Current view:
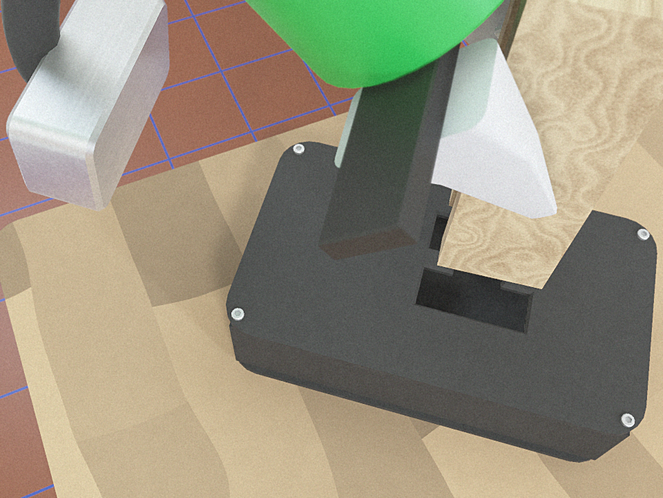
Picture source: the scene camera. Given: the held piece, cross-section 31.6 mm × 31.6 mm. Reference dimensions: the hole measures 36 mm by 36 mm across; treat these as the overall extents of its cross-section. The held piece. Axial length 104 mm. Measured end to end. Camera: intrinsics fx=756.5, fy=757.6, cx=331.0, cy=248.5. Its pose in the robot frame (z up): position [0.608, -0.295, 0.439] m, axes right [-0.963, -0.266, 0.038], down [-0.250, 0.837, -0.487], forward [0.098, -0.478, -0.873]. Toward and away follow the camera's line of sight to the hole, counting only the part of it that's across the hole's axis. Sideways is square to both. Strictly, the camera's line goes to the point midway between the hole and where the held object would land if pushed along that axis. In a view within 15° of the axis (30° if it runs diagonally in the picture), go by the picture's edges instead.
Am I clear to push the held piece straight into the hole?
Yes. It's lined up and straight, so guide it straight in.

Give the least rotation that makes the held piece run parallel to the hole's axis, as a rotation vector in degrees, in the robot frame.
[0, 0, 0]

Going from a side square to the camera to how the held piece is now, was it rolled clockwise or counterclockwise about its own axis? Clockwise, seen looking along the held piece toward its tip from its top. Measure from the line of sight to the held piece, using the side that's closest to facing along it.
Counterclockwise

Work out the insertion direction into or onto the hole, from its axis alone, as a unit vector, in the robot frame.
[0.00, 0.00, -1.00]

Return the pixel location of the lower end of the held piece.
[496, 232]

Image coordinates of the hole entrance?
[479, 269]

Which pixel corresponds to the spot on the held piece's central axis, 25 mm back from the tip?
[516, 187]

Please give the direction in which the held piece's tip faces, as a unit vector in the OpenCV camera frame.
[-0.04, 0.49, 0.87]

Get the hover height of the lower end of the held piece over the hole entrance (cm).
2.40

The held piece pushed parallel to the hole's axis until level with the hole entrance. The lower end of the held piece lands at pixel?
[479, 268]
